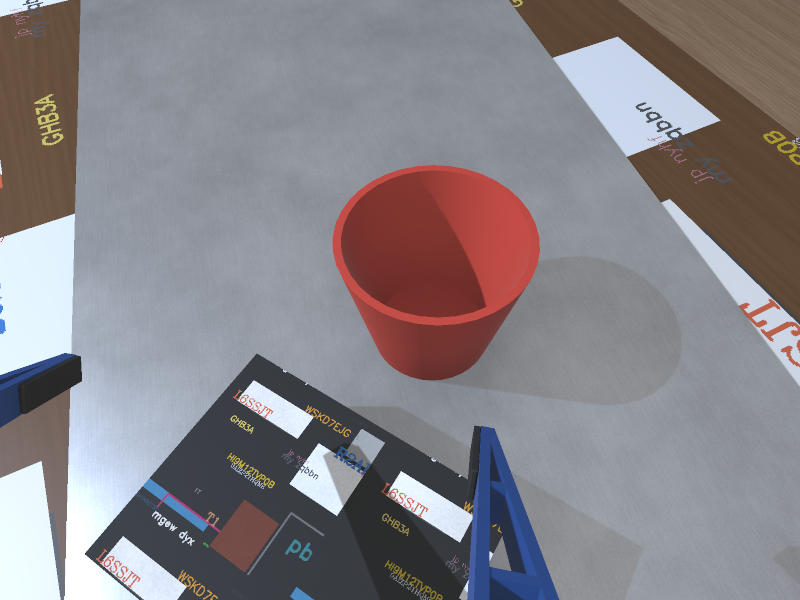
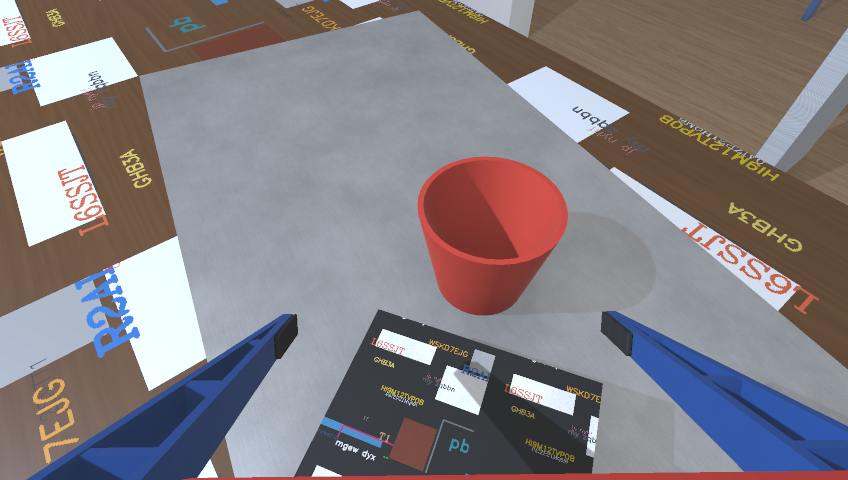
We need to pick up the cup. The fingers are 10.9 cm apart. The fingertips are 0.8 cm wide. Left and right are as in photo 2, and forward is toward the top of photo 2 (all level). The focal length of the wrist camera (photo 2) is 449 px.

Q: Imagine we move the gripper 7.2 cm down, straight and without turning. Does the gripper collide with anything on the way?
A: Yes

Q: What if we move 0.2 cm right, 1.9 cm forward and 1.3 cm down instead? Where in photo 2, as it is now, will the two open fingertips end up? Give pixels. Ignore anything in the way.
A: (318, 298) and (584, 296)

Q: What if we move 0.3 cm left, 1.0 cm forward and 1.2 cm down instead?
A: (299, 316) and (577, 314)
